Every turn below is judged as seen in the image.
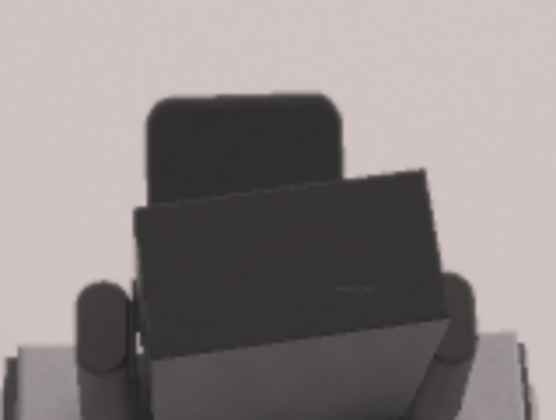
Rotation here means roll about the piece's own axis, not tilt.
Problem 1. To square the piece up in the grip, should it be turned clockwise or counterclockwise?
Clockwise
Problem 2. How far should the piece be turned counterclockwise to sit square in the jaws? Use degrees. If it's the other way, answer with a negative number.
-6
